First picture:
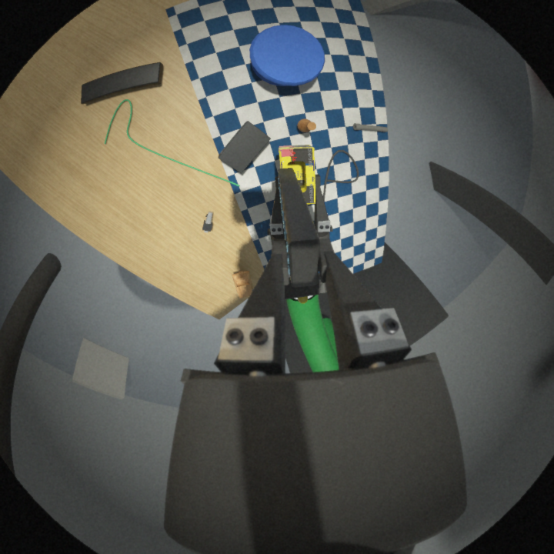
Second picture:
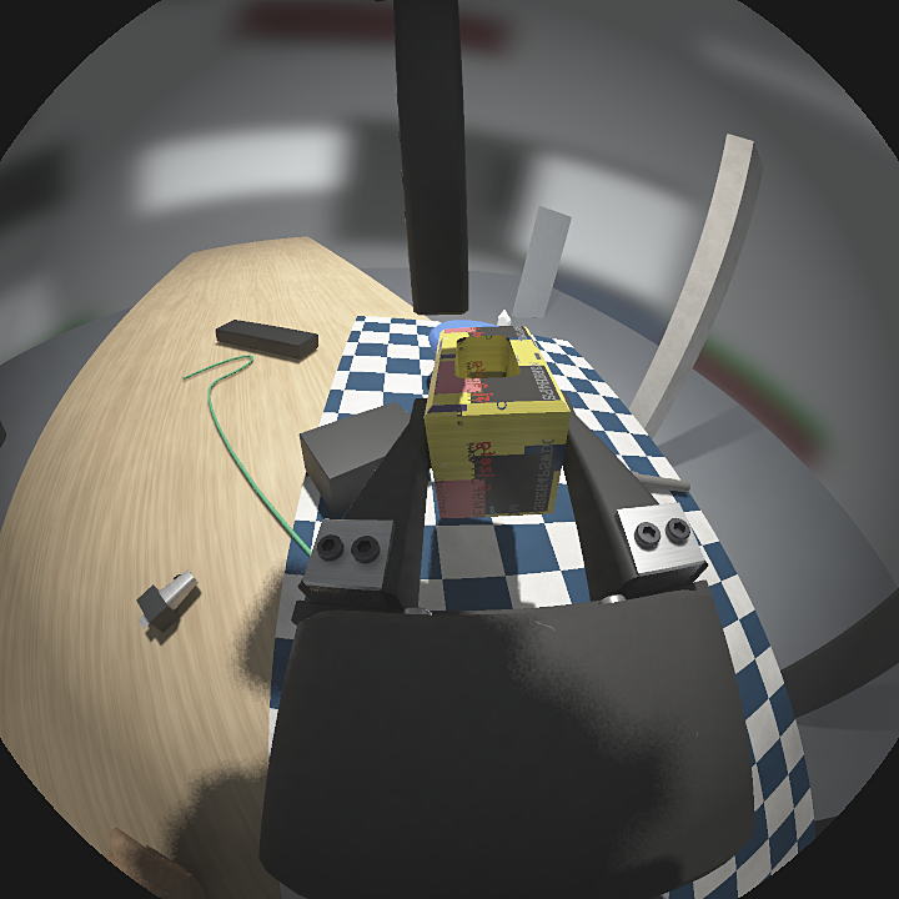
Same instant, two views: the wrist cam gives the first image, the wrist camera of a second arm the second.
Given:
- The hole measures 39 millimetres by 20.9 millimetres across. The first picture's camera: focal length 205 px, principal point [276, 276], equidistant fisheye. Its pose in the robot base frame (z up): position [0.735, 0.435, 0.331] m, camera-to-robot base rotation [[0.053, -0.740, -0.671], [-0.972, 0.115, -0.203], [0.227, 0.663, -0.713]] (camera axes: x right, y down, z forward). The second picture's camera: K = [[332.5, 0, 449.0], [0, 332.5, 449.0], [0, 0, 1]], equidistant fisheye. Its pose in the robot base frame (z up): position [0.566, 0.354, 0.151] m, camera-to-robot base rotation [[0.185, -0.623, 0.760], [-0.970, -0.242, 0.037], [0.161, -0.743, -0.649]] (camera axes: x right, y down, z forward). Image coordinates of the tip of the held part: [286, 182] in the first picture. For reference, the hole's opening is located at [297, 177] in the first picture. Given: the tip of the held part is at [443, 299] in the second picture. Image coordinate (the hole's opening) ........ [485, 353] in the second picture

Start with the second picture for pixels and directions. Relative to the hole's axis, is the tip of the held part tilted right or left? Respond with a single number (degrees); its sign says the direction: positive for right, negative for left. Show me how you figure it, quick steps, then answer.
Tip at [443, 299]
50 mm back along its center line: [436, 149]
If it were straight, that would be at [428, 152]
The difference has a component of 8.5 px right
At about 3.41 px/mm, that's 8.5 / 3.41 = 2.5 mm
Its tail end leans asin(2.5 / 50) = 3° that way, so its tip points left
=> -3

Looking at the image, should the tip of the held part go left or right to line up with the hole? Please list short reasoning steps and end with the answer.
Tip at [443, 299], hole at [485, 353]
Gap along the axis ≈ 20.9 mm
Pushed straight in, it lands at [449, 355]
Its miss has a component of 36.1 px left
Scale that way ≈ 2.82 px/mm
Offset = 36.1 / 2.82 = 12.8 mm
=> Right

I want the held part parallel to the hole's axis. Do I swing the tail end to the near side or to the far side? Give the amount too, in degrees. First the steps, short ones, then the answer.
Tip at [443, 299]
50 mm back along its center line: [436, 149]
If it were straight, that would be at [428, 152]
The difference has a component of 2.5 px to the near side
At about 0.7 px/mm, that's 2.5 / 0.7 = 3.6 mm
Its tail end leans asin(3.6 / 50) = 4° that way, so its tip points to the far side
=> Far side, 4 deg
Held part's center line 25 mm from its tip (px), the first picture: [288, 191]
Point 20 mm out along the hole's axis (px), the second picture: [482, 299]
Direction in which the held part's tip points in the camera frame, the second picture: [0.04, 0.74, 0.68]
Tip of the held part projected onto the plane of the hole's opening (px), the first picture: [286, 178]
